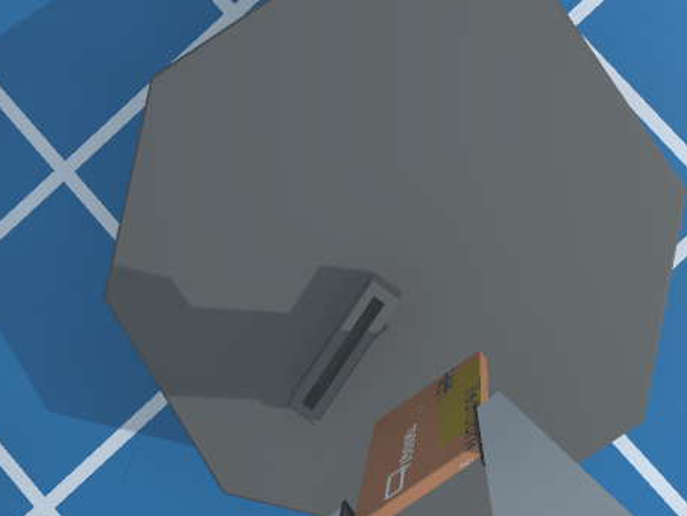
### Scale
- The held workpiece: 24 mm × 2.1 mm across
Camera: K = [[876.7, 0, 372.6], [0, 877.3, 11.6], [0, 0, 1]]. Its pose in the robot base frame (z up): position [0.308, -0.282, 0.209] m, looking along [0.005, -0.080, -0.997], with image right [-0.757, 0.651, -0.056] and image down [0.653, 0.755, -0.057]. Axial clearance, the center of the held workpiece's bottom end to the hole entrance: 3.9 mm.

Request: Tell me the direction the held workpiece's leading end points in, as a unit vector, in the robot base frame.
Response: [-0.10, -0.03, -0.99]

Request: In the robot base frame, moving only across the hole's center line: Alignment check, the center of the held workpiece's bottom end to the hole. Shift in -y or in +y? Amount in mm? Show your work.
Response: Move right ≈ -17.0 mm, along [-0.68, 0.74, 0.00]
Move away from the camera ≈ -3.1 mm, along [0.74, 0.68, 0.00]
y: -17.0 × 0.74 + -3.1 × 0.68 = -14.7 mm
Final answer: -y, 14.7 mm

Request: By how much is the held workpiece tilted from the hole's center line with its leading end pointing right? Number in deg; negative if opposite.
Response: 2

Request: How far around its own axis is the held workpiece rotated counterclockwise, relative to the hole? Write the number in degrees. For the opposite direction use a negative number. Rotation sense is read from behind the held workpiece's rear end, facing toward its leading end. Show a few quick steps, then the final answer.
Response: Across its leading end, its midline runs from (378, 426) to (483, 354)
Matched to the hole, that would run from (394, 441) to (466, 338)
So it's rolled about 19° clockwise
Final answer: -19

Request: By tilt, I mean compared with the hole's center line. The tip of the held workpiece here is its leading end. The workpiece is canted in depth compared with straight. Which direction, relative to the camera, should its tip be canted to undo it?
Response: Away from the camera

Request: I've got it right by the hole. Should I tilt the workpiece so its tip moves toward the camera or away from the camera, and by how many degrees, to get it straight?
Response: Tip away from the camera, 5°

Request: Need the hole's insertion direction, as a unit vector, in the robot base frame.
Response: [0.00, 0.00, -1.00]

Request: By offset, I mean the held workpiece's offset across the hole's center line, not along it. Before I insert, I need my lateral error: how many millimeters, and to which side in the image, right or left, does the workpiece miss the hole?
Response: 17.0 mm, right

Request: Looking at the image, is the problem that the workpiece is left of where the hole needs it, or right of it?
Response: It's right of it.

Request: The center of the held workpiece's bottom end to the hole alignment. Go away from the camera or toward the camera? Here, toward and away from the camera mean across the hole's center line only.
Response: toward

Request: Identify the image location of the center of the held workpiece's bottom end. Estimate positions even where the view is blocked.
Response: (430, 390)

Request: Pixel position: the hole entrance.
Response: (343, 353)

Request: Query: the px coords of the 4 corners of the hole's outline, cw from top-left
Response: (373, 295), (385, 303), (312, 411), (301, 403)

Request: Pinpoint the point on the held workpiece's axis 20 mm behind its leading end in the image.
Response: (424, 446)

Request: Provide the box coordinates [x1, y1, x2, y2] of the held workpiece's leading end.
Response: [375, 349, 486, 430]

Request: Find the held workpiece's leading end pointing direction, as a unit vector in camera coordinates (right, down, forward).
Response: [0.11, -0.03, 0.99]

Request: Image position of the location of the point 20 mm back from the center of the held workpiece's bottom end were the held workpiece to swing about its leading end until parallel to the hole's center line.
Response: (431, 436)

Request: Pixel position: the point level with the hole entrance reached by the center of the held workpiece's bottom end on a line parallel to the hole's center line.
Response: (430, 382)
